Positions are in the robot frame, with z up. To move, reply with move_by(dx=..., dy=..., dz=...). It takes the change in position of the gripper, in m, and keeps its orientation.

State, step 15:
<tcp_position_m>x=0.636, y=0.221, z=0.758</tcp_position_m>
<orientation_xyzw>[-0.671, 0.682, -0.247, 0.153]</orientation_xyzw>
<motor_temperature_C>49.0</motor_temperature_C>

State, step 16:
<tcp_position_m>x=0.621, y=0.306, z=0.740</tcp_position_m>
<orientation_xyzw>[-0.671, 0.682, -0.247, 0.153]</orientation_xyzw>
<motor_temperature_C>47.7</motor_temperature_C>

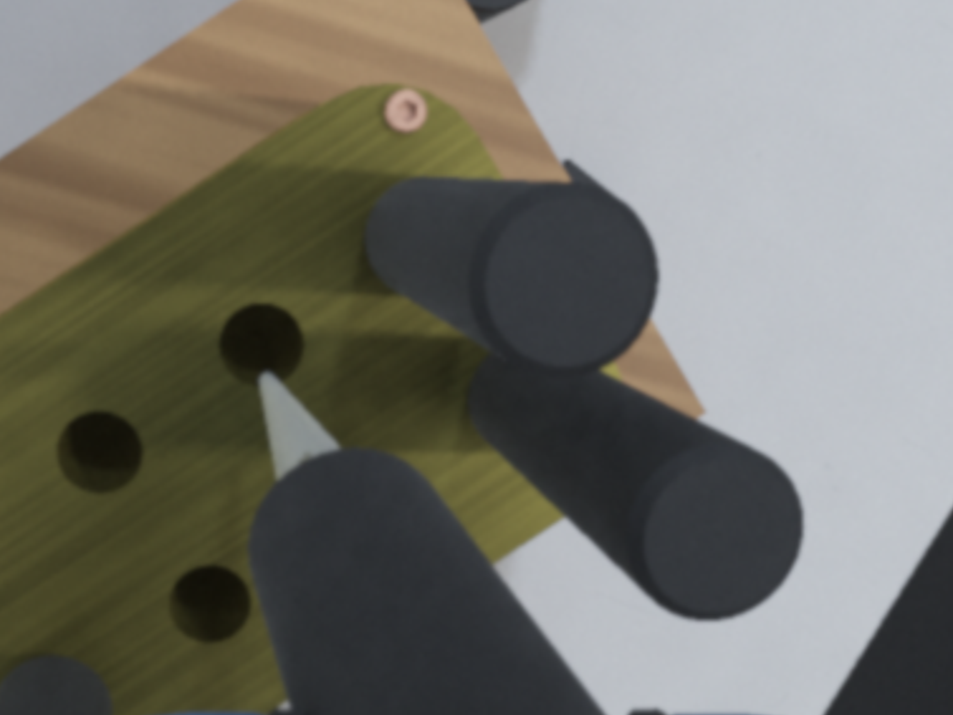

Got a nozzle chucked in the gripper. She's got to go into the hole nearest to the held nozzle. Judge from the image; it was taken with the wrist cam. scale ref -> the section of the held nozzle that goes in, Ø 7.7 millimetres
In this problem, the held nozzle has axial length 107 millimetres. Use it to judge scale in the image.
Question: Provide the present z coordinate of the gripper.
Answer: 0.740 m

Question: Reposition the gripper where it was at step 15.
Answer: move_by(dx=0.015, dy=-0.085, dz=0.018)

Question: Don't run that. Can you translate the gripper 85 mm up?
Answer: move_by(dx=0.000, dy=0.000, dz=0.085)
